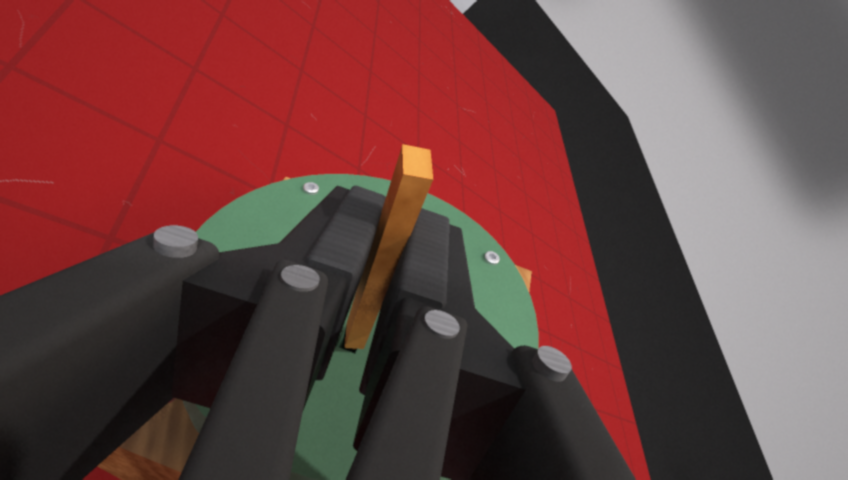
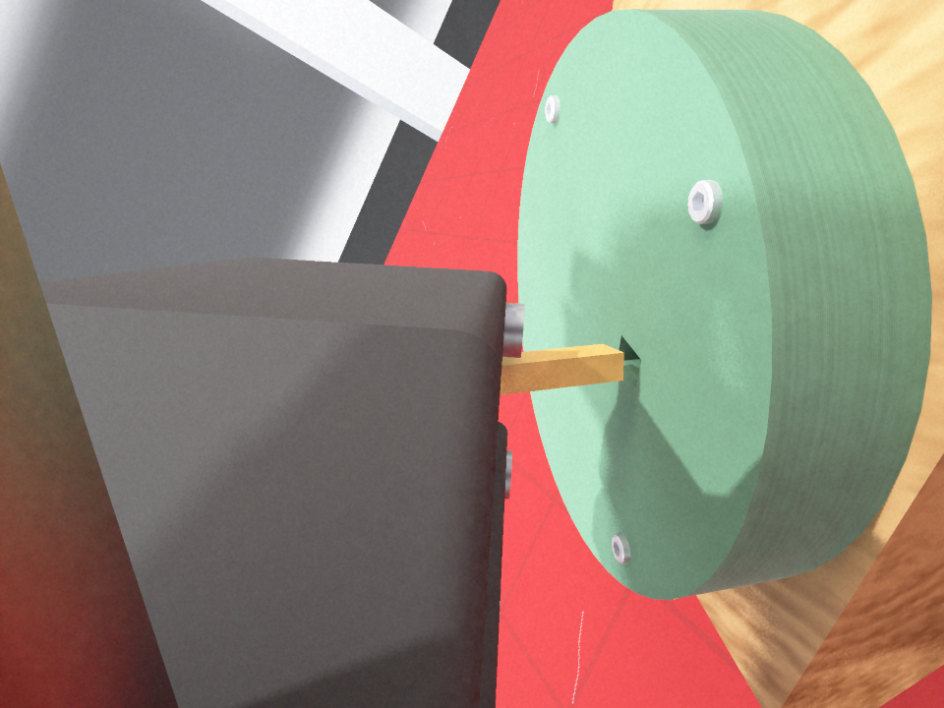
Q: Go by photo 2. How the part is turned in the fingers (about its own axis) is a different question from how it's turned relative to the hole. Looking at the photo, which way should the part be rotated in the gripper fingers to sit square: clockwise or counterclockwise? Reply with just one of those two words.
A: clockwise

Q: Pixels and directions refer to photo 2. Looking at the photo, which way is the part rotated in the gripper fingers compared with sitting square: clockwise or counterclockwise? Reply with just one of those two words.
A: counterclockwise

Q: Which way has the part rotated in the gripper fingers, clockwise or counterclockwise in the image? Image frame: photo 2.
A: Counterclockwise

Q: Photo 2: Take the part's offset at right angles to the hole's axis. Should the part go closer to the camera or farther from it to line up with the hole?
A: Farther

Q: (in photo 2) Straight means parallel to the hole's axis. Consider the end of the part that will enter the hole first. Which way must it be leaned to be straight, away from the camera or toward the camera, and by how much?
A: Toward the camera, 5°

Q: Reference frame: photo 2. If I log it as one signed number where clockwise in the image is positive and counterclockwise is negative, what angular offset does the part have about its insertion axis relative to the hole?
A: -20°

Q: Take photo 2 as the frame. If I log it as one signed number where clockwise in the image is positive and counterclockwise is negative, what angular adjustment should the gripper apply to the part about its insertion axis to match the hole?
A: 20°
